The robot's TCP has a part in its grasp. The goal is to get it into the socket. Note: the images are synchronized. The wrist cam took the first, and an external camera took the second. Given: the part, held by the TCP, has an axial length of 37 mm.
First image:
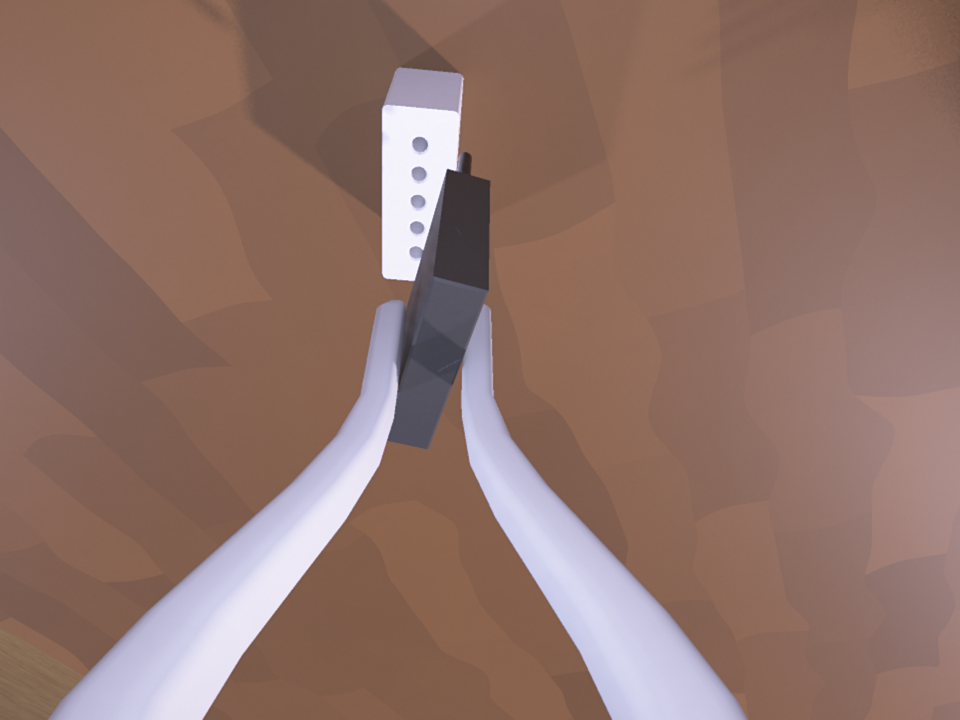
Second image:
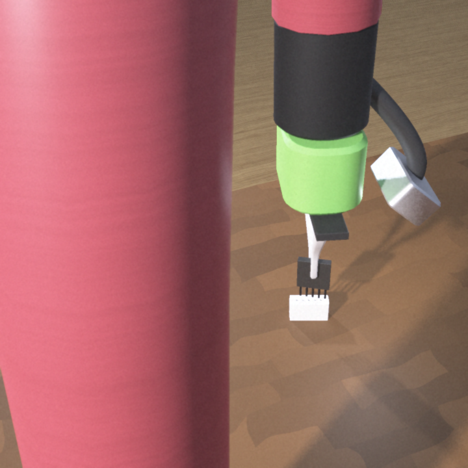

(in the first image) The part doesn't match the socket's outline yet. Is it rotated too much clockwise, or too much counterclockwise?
It's rotated too much clockwise.

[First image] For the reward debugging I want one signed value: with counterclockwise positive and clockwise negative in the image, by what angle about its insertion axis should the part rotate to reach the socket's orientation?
11.6°

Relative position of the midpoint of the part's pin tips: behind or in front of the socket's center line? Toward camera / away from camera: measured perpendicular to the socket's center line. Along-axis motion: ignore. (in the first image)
in front

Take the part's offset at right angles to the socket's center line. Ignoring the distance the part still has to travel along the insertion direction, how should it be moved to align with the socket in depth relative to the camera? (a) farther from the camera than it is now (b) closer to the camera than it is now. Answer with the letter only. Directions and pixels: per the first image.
a

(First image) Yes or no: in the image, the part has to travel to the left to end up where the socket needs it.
Yes

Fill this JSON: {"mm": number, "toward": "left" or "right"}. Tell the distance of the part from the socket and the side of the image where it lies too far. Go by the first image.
{"mm": 5, "toward": "right"}

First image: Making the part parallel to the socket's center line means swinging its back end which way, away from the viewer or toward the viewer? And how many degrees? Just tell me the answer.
0.0°

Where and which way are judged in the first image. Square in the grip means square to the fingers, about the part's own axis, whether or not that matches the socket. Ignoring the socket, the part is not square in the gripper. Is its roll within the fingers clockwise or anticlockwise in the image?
Clockwise

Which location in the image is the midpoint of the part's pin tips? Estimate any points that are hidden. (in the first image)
(447, 216)

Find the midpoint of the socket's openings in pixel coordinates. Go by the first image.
(417, 202)

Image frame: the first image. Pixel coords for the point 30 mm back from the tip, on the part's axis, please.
(434, 334)

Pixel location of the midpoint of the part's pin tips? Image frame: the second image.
(312, 296)

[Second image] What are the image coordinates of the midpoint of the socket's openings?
(309, 299)

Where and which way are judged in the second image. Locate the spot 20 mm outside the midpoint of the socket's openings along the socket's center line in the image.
(310, 281)

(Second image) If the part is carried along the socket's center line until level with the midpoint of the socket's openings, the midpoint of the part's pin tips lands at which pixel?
(312, 303)

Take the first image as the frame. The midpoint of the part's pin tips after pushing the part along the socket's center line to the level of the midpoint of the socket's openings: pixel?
(450, 193)
